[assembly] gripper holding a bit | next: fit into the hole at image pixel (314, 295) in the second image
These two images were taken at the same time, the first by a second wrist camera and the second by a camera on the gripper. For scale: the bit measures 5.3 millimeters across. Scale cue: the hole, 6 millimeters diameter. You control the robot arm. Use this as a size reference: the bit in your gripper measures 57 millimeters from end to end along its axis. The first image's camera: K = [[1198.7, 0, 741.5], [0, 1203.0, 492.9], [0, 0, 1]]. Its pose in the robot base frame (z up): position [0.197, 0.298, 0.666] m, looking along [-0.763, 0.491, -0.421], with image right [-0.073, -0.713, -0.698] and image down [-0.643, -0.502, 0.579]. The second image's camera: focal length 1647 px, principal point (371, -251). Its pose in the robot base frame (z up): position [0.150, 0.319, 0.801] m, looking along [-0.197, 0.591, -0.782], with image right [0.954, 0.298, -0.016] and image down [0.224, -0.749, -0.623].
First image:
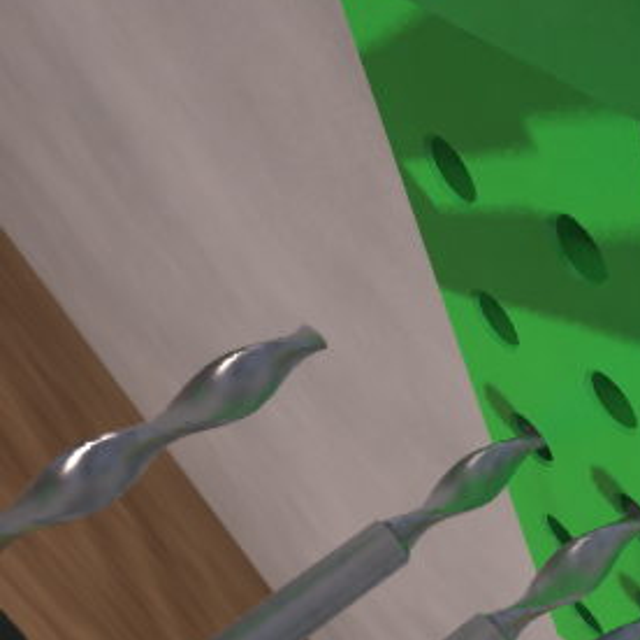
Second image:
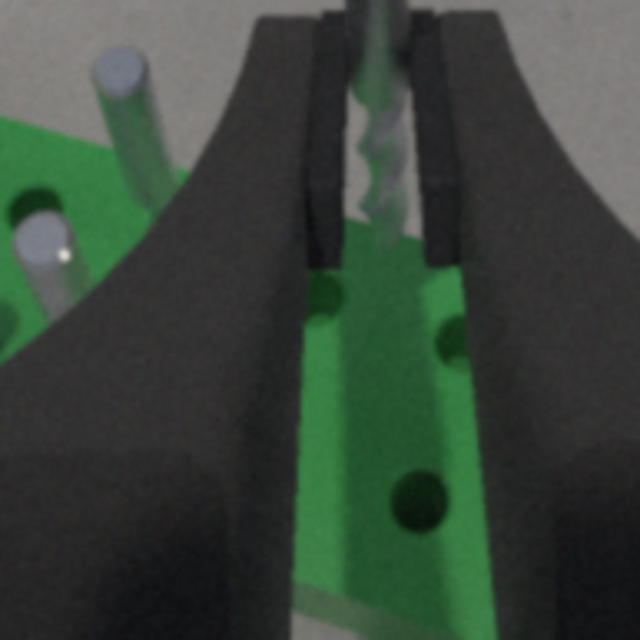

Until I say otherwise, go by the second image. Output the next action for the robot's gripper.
Move the bit 7.6 mm left and 0.6 mm towards the camera. Then push it straight in.
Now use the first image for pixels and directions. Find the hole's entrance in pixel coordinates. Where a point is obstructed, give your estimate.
(495, 321)
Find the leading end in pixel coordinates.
(313, 336)
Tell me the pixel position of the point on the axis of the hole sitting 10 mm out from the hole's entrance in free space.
(408, 378)
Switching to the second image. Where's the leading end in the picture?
(382, 229)
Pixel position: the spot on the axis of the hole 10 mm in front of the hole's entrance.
(310, 260)
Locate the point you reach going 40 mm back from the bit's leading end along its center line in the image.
(377, 38)
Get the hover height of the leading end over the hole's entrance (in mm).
15.3 mm
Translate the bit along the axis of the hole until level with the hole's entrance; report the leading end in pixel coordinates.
(384, 284)
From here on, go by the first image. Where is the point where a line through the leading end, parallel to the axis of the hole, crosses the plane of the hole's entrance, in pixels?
(455, 249)
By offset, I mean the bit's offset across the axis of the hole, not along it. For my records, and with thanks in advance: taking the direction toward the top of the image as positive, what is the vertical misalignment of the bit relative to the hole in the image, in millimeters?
+7.3 mm
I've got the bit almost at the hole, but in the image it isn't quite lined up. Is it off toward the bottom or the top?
top
